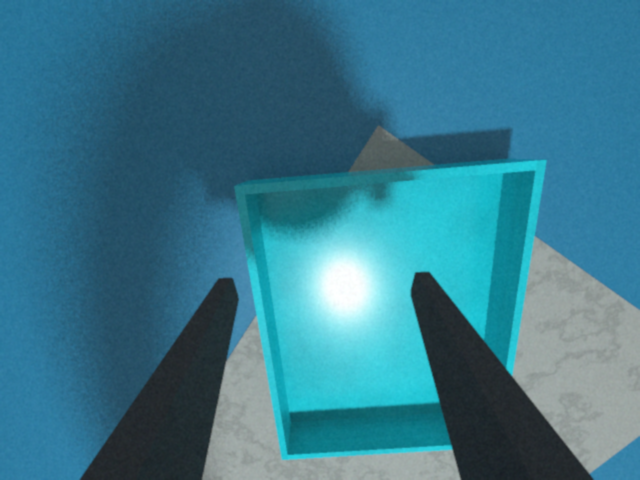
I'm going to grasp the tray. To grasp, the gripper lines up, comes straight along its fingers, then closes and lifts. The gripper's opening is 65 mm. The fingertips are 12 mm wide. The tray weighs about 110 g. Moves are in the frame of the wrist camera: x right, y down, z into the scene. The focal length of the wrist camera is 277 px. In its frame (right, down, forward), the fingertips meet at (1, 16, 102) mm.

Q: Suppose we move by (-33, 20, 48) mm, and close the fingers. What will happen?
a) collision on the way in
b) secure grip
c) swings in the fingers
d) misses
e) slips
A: b

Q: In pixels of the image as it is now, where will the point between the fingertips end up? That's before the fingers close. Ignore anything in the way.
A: (262, 307)

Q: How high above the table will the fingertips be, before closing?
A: 14 mm

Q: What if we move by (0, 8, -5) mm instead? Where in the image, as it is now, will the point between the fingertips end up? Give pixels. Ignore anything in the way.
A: (324, 310)

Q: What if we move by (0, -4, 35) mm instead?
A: (322, 264)

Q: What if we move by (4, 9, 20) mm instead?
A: (331, 298)

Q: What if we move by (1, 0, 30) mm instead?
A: (325, 274)

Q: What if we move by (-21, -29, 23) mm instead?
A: (277, 212)

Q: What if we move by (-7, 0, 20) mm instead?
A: (307, 277)

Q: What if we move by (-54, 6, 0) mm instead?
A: (176, 299)
